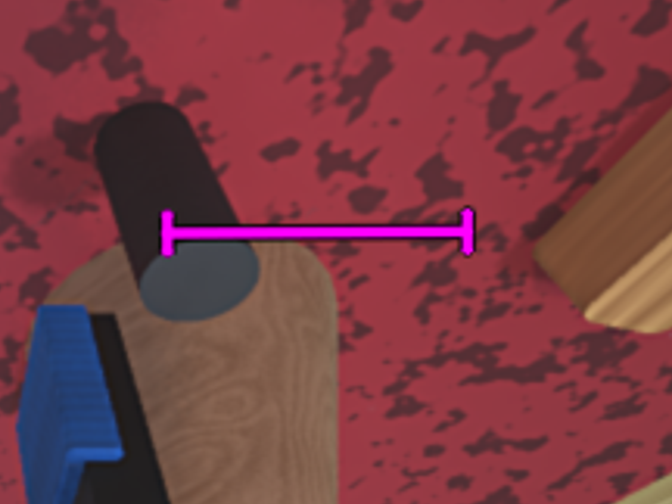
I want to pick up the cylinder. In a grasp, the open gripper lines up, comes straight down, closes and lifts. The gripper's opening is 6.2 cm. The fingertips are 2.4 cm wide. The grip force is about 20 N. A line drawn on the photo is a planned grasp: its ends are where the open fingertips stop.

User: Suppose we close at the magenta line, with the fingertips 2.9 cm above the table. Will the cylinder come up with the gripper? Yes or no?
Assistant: No
